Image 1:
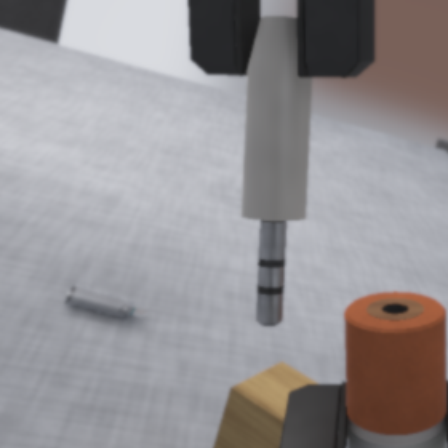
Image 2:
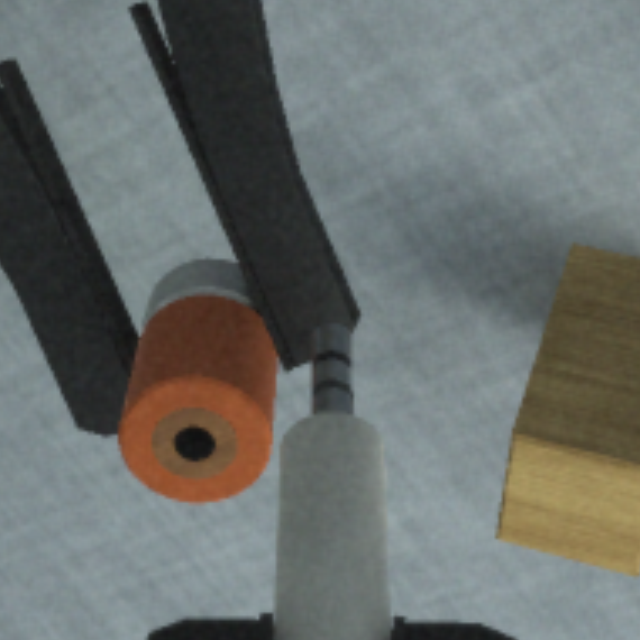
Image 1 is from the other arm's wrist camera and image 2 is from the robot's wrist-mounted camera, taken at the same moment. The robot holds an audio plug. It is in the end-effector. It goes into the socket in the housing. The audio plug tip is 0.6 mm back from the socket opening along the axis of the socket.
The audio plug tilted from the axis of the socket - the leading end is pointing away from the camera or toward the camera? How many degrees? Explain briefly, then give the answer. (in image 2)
If it were straight, the audio plug would be seen about 32° from end-on
It's seen about 42° from end-on
Its tail end leans 42 - 32 = 10° away from the camera, so its leading end points toward the camera
Answer: toward, 10 deg

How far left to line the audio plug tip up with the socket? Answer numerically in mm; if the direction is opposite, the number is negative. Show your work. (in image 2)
Leading end at (331, 333), socket at (194, 443)
Gap along the axis ≈ 0.6 mm
Pushed straight in, it lands at (331, 330)
Its miss has a component of 126.6 px right
Scale that way ≈ 11.08 px/mm
Offset = 126.6 / 11.08 = 11.4 mm
Answer: 11.4

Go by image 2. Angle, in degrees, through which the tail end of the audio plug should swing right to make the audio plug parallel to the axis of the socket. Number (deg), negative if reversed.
-1

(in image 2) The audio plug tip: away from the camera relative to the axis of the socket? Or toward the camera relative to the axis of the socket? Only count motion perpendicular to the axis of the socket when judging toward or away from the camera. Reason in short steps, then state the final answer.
Image 2: leading end at (331, 333), socket at (194, 443)
Image 1: leading end at (269, 324), socket at (395, 309)
Let g be the gap along the axis, d the offset away from image 2's camera, and s the offset to the right in image 2
s ≈ 11.4 mm
In image 2 it looks -11.1 mm out along the axis: 0.59 g + 0.81 d - 0.06 s = -11.1
In image 1 it looks -1.8 mm out along the axis: 0.93 g + 0.33 d + 0.18 s = -1.8
Solving: g = 0.6 mm, d = -13.3 mm
Answer: toward

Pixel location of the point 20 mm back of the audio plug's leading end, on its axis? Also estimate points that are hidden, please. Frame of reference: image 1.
(275, 171)

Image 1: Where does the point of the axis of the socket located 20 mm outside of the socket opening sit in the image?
(393, 167)

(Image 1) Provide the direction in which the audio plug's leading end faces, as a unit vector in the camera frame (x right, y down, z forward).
[-0.05, 1.00, 0.04]

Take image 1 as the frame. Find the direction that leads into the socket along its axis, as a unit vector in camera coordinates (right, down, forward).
[0.01, 0.98, 0.20]

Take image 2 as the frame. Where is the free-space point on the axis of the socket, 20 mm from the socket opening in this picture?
(172, 591)

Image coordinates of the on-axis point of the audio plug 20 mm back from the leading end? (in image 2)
(332, 506)

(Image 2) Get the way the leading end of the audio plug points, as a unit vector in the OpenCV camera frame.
[0.01, -0.57, 0.82]

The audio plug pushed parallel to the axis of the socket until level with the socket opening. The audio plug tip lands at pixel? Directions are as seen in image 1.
(269, 328)
